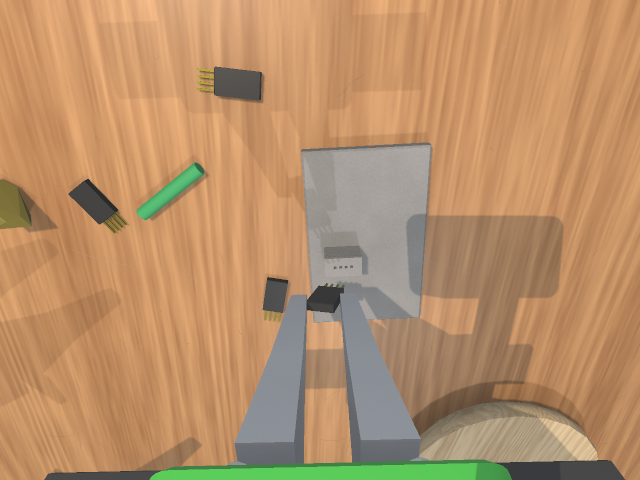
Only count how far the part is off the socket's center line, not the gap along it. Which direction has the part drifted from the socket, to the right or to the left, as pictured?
It has drifted to the left.
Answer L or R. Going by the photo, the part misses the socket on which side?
L
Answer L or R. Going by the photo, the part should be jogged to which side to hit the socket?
R
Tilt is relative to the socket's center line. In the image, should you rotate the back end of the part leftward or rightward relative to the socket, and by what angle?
Rightward, 14.2°
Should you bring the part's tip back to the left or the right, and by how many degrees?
The left, 14.2°
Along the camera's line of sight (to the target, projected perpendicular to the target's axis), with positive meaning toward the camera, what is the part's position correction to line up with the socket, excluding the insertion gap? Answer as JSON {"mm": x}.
{"mm": 3.0}
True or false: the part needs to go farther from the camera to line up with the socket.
False
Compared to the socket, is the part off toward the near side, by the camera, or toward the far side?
Toward the far side, 3.0 mm.
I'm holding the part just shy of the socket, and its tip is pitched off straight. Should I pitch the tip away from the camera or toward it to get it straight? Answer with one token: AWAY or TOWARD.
TOWARD
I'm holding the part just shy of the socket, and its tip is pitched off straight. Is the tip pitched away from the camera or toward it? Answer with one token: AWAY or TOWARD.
AWAY
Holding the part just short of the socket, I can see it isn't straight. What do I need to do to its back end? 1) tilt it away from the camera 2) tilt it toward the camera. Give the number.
1
